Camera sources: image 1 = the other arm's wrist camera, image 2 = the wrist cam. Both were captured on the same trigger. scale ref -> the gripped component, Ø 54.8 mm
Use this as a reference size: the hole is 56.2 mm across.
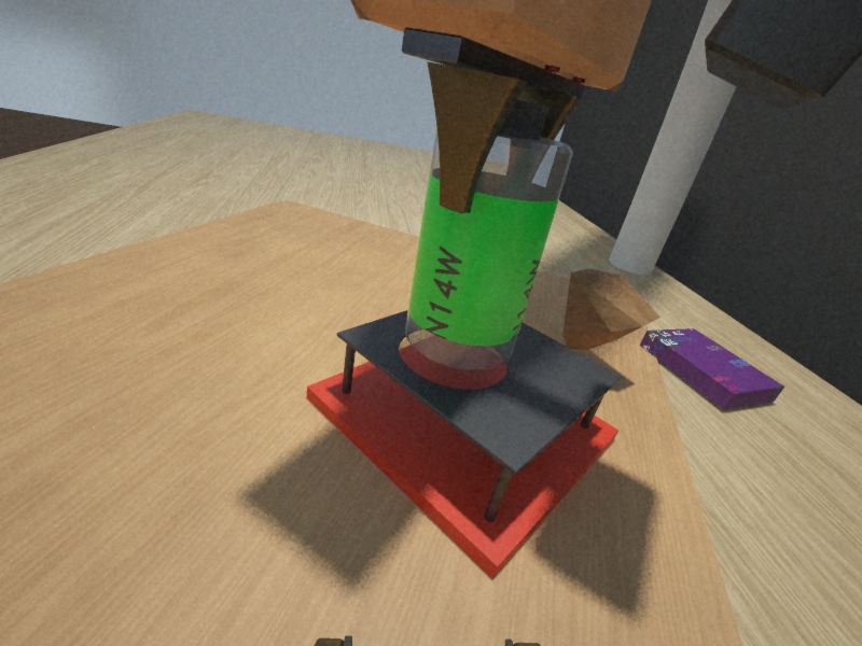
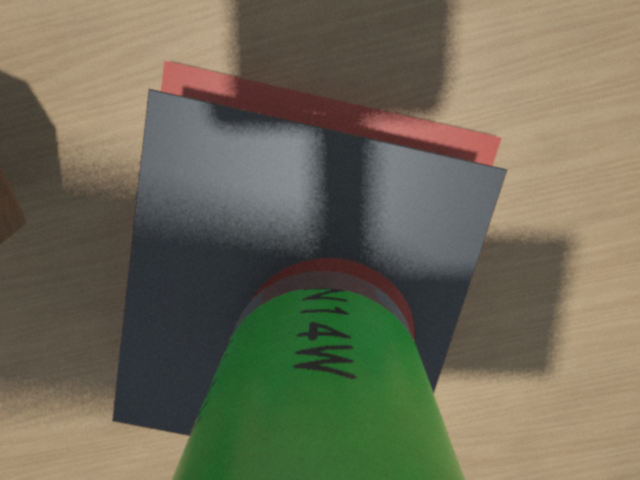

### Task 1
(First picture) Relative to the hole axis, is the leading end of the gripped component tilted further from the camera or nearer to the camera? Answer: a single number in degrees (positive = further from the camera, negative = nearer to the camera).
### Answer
-1

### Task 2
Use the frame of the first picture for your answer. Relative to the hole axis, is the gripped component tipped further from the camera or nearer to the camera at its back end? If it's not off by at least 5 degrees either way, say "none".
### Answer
none

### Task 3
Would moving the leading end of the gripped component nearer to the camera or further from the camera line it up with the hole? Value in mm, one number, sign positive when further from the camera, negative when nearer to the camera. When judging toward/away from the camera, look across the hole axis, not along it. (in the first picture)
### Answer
-2

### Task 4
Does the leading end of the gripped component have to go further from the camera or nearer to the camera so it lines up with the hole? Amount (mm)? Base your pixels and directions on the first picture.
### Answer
Nearer, 2 mm

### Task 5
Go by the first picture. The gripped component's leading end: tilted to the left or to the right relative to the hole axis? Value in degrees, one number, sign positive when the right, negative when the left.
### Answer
1

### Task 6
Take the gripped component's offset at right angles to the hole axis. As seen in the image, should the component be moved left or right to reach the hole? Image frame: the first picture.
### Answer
Left
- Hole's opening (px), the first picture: (453, 353)
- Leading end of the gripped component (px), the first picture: (458, 340)
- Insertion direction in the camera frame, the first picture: [-0.18, 0.86, 0.48]
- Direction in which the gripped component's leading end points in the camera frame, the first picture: [-0.16, 0.87, 0.47]
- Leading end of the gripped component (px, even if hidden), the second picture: (322, 352)
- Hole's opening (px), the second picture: (328, 341)
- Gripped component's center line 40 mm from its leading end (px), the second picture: (320, 448)
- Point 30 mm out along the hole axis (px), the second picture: (328, 397)
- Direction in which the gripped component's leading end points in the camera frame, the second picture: [0.02, -0.29, 0.96]
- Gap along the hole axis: 7 mm
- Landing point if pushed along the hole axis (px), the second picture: (322, 341)
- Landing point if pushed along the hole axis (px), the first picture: (455, 352)

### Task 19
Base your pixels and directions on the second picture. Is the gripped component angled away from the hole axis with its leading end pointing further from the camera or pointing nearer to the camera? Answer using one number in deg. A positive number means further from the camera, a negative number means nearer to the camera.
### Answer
-1

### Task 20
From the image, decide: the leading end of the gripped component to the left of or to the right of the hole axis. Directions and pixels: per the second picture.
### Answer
Left

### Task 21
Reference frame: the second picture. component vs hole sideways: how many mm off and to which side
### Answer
2 mm, left
